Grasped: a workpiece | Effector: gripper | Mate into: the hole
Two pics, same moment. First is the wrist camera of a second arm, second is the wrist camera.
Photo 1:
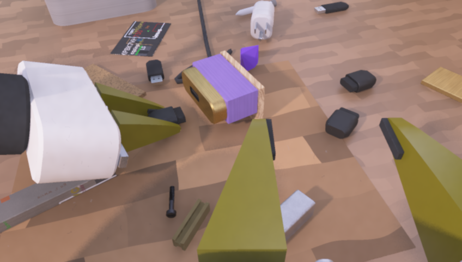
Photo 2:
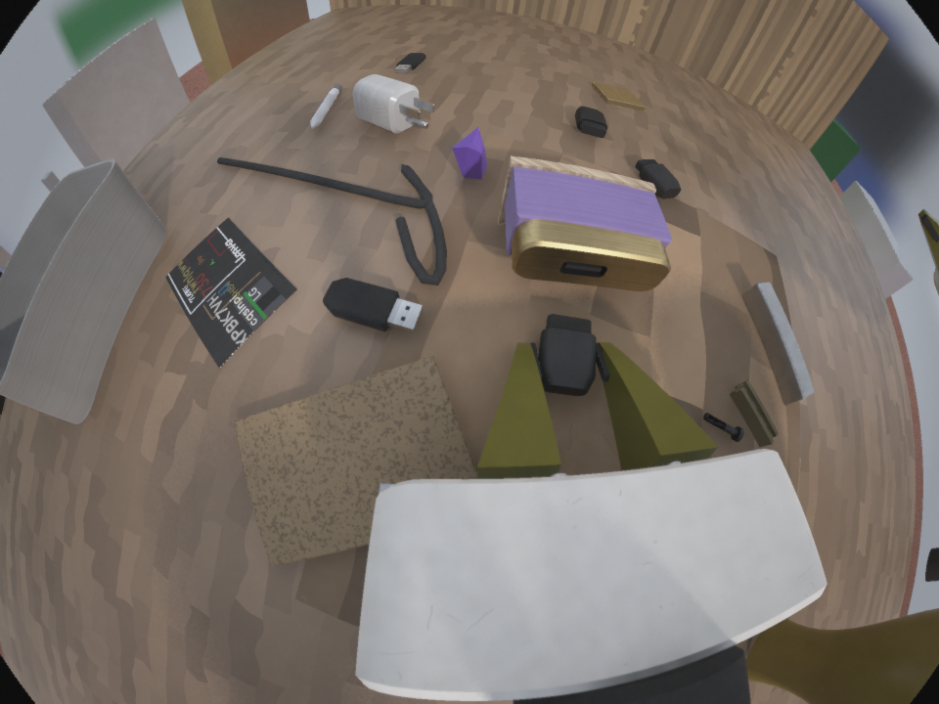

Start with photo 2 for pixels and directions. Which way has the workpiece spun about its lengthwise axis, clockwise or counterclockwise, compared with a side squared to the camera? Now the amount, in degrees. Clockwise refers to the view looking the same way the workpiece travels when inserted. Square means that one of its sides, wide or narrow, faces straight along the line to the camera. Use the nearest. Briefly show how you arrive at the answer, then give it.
Across its tip, its midline runs from (547, 317) to (590, 324)
Square to the camera, that would run from (546, 319) to (590, 321)
So it's rolled about 13° clockwise
Answer: clockwise, 13°
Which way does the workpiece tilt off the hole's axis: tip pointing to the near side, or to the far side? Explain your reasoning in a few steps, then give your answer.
If it were straight, the workpiece would be seen about 63° from end-on
It's seen about 61° from end-on
Its rear end leans 63 - 61 = 2° to the near side, so its tip points to the far side
Answer: far side
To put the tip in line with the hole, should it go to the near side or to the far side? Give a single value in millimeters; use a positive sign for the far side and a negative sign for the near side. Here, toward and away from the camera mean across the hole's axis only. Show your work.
Photo 2: tip at (568, 320), hole at (583, 269)
Photo 1: tip at (183, 114), hole at (194, 93)
Let g be the gap along the axis, d the offset away from photo 2's camera, and s the offset to the right in photo 2
s ≈ -9.1 mm
In photo 2 it looks 20.9 mm out along the axis: 0.82 g + 0.56 d + 0.02 s = 20.9
In photo 1 it looks 14.5 mm across the axis (down is positive): 0.96 d + 0.27 s = 14.5
Solving: g = 13.6 mm, d = 17.7 mm
Answer: -17.7
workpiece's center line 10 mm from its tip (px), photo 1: (172, 116)
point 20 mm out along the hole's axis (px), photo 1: (174, 100)
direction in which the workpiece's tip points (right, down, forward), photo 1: [0.93, -0.28, 0.26]
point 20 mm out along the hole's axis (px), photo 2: (590, 313)
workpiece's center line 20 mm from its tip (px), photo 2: (566, 363)
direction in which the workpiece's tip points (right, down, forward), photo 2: [0.16, -0.92, 0.37]
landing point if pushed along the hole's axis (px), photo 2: (566, 294)
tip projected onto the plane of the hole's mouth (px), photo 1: (195, 109)
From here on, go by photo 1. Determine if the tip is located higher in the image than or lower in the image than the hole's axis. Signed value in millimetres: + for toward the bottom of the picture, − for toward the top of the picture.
14.2
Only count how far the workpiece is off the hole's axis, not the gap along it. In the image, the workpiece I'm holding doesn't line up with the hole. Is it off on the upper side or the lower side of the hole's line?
lower
